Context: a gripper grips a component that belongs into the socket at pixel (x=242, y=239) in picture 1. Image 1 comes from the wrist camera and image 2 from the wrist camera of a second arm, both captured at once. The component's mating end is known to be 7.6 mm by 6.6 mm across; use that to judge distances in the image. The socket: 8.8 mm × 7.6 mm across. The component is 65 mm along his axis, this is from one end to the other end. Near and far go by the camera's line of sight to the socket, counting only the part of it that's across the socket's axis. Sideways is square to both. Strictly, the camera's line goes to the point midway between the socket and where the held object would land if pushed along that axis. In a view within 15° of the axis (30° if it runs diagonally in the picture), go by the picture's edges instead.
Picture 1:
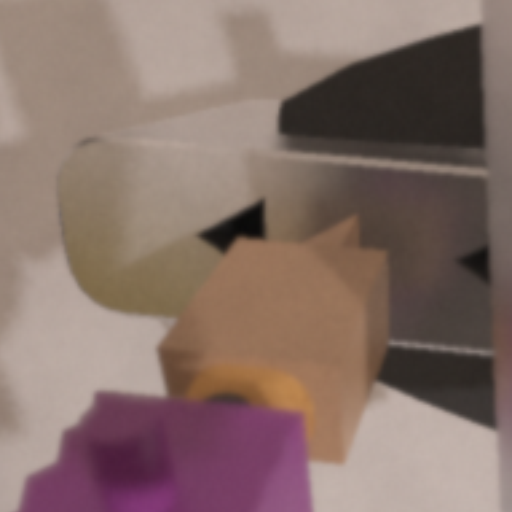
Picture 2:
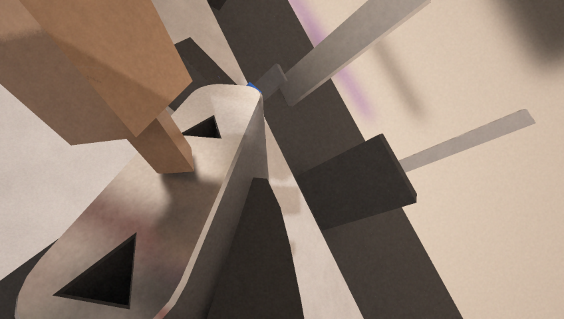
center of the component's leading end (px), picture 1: (341, 244)
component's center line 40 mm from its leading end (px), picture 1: (226, 460)
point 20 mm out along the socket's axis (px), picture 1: (176, 284)
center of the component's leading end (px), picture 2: (181, 164)
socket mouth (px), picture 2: (204, 128)
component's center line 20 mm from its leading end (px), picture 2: (94, 47)
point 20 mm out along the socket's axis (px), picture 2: (171, 26)
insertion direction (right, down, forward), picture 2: [0.01, 0.71, 0.71]
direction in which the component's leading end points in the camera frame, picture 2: [0.21, 0.72, 0.66]
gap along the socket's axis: 0.9 mm
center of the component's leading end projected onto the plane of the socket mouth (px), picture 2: (183, 167)
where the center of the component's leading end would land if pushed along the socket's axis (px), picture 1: (343, 242)
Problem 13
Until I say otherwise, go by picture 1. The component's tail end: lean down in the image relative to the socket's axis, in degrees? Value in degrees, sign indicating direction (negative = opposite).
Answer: 12
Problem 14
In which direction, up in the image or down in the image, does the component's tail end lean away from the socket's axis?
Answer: down
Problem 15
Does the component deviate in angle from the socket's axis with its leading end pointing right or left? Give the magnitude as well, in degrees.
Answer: right, 2°
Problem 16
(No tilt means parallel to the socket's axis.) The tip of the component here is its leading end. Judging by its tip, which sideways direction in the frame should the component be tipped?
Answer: Left
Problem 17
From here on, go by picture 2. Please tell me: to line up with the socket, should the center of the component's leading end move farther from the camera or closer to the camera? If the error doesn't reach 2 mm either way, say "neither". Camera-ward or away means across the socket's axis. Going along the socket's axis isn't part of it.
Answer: farther
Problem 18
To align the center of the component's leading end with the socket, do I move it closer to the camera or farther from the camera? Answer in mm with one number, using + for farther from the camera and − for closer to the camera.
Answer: 10.0
